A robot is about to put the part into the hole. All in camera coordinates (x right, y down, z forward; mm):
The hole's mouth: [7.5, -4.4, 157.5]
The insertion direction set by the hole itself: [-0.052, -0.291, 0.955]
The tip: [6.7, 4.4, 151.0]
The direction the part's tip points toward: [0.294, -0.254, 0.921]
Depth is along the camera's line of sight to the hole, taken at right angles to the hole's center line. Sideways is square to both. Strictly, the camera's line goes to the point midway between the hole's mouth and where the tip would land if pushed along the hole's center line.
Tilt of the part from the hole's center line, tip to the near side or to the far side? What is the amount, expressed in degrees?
far side, 8°
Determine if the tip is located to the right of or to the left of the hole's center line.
left
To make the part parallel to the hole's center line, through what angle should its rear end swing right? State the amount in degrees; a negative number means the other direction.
+19
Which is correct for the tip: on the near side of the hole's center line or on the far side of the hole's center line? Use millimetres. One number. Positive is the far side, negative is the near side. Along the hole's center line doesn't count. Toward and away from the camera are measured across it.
+5.7
